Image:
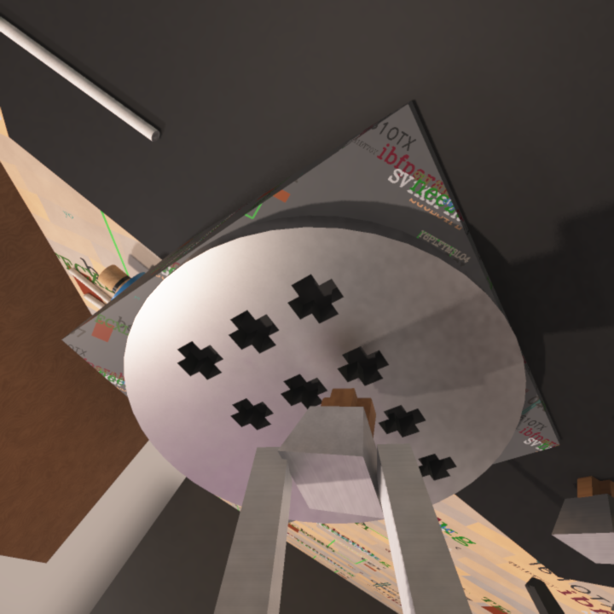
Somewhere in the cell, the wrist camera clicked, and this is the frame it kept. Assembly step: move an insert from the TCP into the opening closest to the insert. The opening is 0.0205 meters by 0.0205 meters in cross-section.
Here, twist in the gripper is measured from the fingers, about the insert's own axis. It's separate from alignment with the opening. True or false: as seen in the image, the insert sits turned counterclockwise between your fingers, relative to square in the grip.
True

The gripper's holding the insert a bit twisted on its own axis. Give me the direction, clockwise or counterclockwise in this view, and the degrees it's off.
Counterclockwise, 13°

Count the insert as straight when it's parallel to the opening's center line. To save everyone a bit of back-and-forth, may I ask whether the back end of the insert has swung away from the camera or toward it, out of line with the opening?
Away

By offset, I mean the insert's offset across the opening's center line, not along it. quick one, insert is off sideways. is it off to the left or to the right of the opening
to the left

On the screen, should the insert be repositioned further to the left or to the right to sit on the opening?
It should be repositioned further to the right.

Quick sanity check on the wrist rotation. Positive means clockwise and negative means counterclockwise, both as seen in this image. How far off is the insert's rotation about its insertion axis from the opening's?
17°

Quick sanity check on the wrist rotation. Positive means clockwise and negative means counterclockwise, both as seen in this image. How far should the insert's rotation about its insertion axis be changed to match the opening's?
-17°

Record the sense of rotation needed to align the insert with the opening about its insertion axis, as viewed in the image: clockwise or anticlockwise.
anticlockwise

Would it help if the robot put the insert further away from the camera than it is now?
No

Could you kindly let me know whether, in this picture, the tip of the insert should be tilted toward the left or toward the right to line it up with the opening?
The tip should be tilted toward the left.

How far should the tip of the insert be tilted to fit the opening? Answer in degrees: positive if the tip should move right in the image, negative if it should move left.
-11°

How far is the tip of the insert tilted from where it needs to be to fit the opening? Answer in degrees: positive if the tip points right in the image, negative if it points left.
+11°
